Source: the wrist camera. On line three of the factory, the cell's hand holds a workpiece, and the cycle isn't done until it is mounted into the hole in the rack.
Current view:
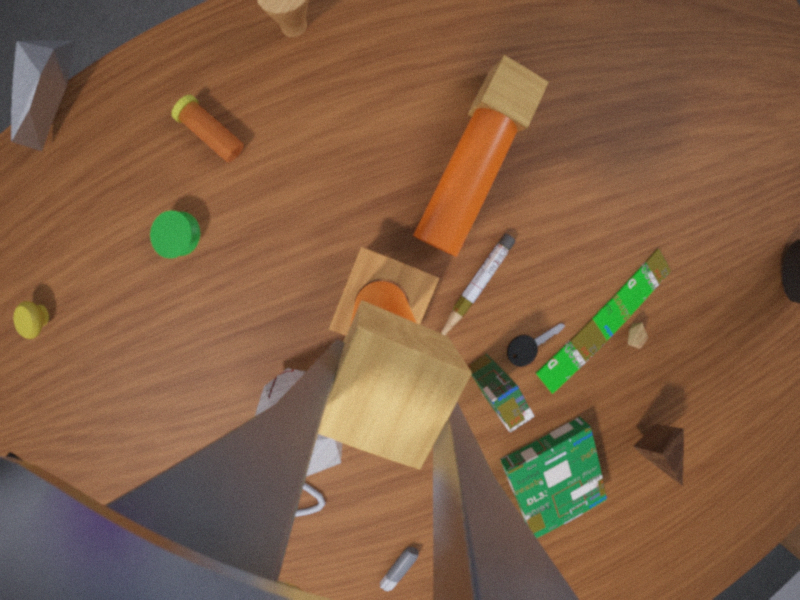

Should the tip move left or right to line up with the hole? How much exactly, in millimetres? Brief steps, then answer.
Tip at [381, 307], hole at [382, 305]
Gap along the axis ≈ 8.6 mm
Pushed straight in, it lands at [380, 304]
Its miss has a component of 1.7 px left
Scale that way ≈ 1.63 px/mm
Offset = 1.7 / 1.63 = 1.0 mm
So: 1.0 mm right
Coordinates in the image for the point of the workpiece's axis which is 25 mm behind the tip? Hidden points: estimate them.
[382, 316]
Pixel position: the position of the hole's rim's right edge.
[409, 305]
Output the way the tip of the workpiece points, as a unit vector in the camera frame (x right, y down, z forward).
[-0.06, -0.18, 0.98]
